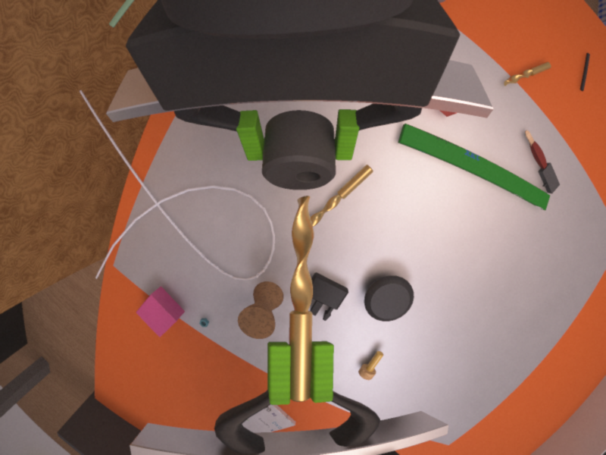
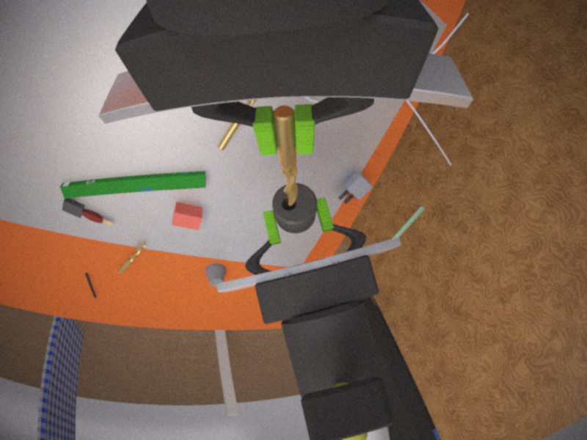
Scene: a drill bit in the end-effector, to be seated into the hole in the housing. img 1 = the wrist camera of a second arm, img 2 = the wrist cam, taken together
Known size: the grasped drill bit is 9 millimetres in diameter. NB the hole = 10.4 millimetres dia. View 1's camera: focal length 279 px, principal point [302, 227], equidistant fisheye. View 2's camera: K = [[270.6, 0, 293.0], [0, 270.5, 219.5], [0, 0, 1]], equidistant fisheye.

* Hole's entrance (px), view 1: [308, 177]
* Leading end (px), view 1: [303, 198]
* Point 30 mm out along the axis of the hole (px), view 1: [307, 245]
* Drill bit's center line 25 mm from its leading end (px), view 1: [302, 259]
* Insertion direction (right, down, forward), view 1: [0.01, -0.97, 0.26]
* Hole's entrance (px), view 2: [288, 203]
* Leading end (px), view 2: [291, 199]
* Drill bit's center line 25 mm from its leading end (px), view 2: [289, 181]
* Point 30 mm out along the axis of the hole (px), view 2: [286, 185]
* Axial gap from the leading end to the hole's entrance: 10.8 mm
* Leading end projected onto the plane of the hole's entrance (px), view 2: [292, 205]
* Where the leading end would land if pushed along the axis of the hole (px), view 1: [303, 175]

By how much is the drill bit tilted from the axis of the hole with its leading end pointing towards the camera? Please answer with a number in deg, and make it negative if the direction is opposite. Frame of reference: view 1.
+3

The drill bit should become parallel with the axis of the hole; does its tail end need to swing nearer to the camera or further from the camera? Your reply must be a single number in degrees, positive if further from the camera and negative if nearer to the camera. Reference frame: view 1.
-3

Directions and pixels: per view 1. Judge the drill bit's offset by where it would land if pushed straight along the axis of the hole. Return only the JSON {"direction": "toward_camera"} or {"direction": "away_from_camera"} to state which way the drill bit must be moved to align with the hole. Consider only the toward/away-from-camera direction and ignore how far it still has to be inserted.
{"direction": "away_from_camera"}

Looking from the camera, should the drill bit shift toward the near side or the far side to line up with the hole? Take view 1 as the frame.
Far side

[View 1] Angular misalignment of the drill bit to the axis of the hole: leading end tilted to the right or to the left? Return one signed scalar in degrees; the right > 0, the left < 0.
+1

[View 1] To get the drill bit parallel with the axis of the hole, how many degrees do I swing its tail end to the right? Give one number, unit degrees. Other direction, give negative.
+1

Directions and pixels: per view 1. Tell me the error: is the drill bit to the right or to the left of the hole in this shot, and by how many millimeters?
To the left, 1.8 millimeters

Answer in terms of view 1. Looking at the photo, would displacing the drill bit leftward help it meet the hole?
No
